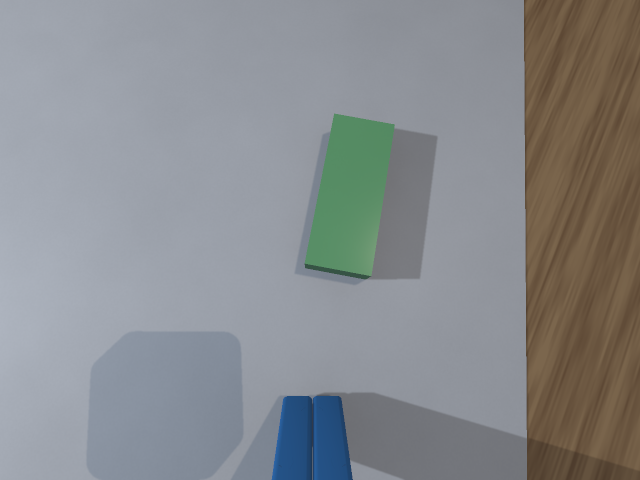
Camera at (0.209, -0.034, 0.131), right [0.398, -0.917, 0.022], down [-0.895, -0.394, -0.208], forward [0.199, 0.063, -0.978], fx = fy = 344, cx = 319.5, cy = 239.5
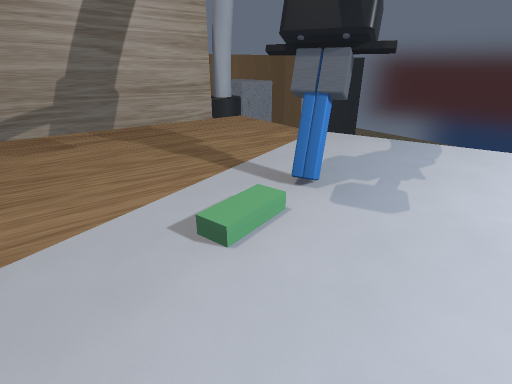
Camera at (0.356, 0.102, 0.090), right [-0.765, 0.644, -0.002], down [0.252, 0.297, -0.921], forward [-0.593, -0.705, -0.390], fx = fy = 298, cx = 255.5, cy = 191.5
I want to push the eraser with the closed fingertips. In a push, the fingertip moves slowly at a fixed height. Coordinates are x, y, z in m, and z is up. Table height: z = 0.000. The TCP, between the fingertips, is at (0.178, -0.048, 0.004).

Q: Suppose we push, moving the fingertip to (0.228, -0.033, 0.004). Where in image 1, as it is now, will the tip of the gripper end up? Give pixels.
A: (330, 263)

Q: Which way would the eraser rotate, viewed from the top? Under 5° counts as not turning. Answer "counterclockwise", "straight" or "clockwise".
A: straight
